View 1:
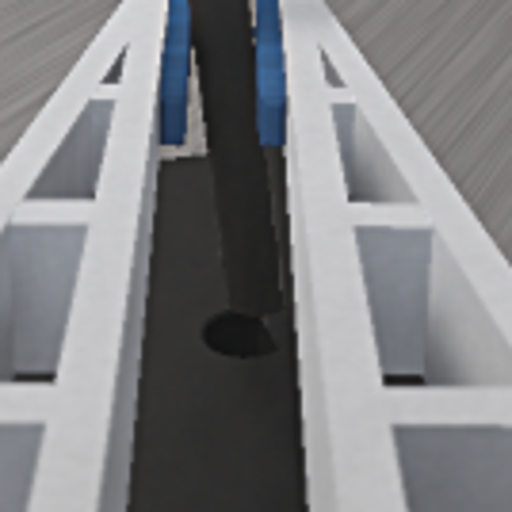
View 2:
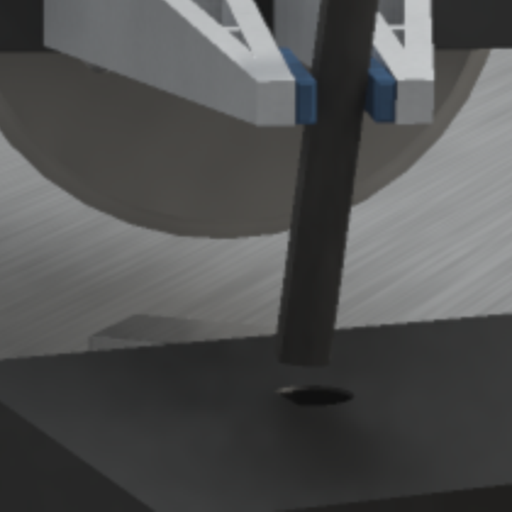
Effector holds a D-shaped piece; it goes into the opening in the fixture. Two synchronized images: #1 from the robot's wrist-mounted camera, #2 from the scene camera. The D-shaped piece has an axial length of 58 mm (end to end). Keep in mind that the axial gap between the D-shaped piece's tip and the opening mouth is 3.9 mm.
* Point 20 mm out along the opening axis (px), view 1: [247, 147]
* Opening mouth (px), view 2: [311, 395]
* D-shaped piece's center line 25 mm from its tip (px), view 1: [234, 63]

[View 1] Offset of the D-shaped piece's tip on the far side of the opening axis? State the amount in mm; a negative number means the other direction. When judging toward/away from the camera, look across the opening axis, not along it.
0.5

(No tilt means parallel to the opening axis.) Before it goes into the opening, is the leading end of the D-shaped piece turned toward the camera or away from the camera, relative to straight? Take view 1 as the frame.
away

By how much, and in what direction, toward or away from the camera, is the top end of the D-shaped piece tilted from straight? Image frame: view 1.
3° toward the camera

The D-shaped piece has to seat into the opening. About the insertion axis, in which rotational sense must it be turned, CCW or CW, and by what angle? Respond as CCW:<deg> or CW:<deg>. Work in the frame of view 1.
CCW:16

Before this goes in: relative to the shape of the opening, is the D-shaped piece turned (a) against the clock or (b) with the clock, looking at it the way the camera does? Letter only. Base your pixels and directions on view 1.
b

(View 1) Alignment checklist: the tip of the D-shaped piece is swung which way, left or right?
right

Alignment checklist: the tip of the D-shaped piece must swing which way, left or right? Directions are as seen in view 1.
left
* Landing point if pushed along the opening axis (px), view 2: [295, 397]
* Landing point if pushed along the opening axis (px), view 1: [261, 329]
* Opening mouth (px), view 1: [244, 332]
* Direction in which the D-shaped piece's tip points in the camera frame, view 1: [0.11, 0.93, 0.35]
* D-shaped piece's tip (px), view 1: [262, 295]
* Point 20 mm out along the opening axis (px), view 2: [314, 203]
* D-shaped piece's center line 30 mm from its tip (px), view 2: [334, 69]
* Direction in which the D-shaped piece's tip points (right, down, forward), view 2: [-0.14, 0.99, 0.05]

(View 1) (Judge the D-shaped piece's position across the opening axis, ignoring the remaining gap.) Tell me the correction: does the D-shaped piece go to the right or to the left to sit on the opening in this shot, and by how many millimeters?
To the left, 1.7 millimeters

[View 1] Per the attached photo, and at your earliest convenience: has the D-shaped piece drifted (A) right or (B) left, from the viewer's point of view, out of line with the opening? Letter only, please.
A
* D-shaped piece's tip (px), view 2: [296, 359]

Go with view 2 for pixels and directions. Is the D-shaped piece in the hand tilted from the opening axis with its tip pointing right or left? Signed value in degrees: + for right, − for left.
-7

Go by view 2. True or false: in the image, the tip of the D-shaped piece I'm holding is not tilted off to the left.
False
